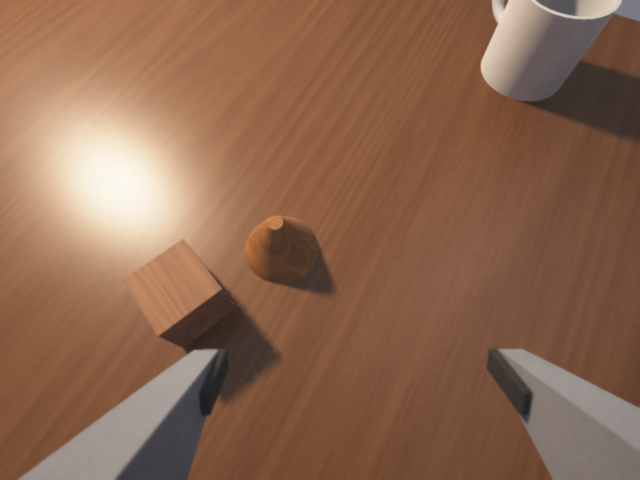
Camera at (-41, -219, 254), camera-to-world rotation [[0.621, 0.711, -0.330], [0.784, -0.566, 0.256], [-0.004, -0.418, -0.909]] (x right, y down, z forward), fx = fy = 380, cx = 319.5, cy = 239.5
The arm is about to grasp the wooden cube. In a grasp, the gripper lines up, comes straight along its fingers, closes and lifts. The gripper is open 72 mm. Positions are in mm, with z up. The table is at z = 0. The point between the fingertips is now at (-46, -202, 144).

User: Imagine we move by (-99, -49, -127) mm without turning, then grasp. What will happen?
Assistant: It slips out as the fingers close.

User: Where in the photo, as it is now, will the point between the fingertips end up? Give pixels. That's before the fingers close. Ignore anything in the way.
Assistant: (180, 307)

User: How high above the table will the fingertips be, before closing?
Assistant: 18 mm

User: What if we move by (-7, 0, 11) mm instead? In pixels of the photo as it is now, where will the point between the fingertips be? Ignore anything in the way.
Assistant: (343, 330)

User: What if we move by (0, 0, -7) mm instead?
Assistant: (355, 361)

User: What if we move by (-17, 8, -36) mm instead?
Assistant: (337, 322)

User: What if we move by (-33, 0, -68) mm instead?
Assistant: (299, 321)
